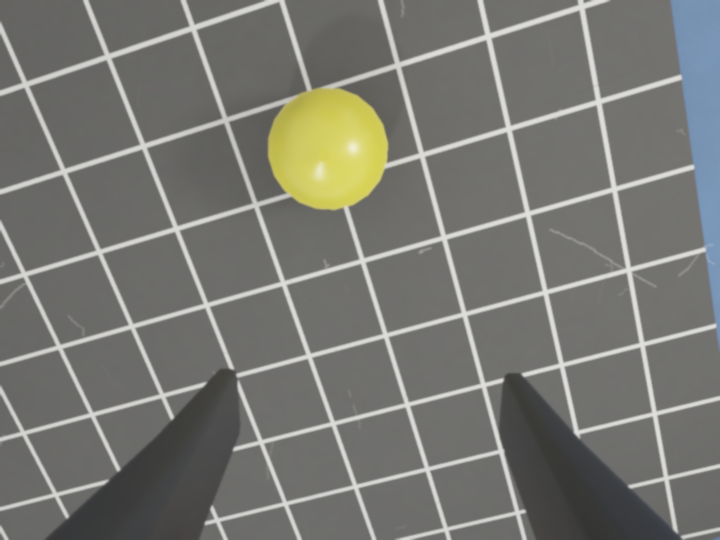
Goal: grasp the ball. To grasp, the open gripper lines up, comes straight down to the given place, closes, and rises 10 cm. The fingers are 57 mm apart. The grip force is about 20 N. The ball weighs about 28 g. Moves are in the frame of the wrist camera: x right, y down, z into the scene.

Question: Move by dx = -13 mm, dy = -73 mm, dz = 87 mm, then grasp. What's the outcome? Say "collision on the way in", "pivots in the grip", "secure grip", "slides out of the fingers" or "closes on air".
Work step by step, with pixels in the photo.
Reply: Open fingertips: (252, 151) and (406, 152)
Their height above the table: 27 mm
Way in: clear.
The fingers overlap it by 18 mm from their tips.
Width at the pads: 42 mm
Once gripped, the pads press on it about 10° from head-on.
Weight: about 28 g
Center of mass: (328, 150), 1 mm horizontally from the middle of where it's gripped
The pads can hold that.
Answer: secure grip

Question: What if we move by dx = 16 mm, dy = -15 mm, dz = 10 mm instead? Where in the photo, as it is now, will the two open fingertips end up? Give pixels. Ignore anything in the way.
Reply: (315, 330) and (557, 333)

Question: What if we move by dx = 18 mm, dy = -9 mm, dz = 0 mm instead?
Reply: (320, 362) and (583, 366)

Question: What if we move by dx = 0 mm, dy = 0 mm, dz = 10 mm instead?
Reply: (248, 391) and (489, 395)
